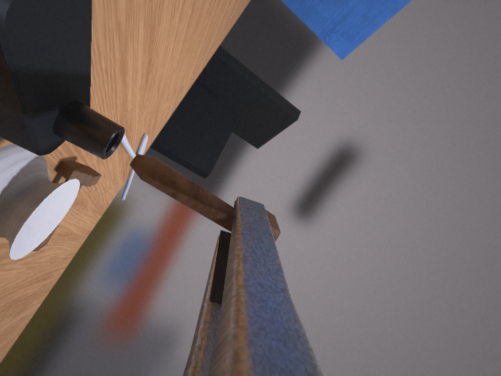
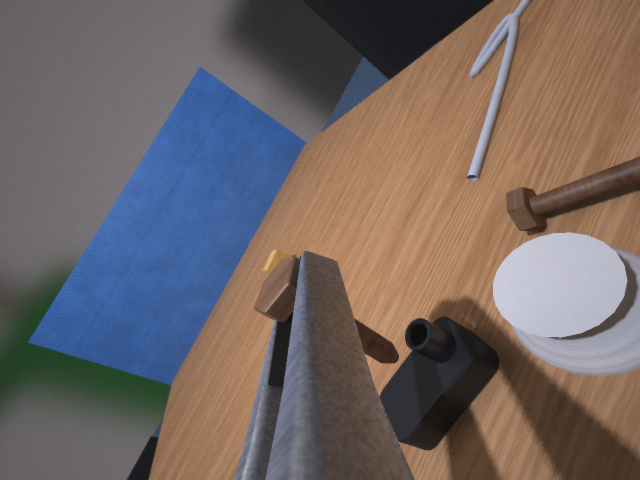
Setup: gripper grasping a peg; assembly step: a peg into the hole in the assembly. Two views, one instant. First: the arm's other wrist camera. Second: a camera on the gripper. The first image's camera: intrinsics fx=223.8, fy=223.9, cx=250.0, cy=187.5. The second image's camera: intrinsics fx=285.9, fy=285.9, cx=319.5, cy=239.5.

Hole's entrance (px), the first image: (114, 143)
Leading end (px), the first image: (133, 159)
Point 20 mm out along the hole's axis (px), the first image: (162, 170)
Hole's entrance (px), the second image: (416, 333)
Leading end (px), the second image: (394, 357)
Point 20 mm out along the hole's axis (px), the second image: (384, 316)
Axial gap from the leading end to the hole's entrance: 10.8 mm
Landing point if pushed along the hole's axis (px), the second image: (412, 365)
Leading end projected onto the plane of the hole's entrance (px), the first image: (102, 142)

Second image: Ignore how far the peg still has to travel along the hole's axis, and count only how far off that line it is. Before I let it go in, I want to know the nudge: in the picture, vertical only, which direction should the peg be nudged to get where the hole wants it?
Up

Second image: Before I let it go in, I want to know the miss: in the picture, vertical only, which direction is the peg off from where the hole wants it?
Down

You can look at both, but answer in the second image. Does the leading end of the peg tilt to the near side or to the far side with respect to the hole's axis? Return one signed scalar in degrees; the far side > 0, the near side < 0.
2

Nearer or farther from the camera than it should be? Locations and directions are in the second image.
nearer

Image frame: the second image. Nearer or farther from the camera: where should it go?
farther

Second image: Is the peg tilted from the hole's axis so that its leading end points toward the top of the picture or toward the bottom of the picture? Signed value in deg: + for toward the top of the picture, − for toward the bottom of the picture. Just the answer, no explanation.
-6

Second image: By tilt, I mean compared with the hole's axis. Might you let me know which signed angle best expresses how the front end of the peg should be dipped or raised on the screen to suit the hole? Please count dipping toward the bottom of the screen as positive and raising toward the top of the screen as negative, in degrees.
-6°

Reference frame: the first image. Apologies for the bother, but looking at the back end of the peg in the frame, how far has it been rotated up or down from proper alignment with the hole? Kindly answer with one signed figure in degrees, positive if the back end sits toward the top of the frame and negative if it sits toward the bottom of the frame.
-3°

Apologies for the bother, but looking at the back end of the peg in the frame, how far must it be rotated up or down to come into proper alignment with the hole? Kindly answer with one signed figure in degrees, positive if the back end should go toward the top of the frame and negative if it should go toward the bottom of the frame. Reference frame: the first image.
+3°
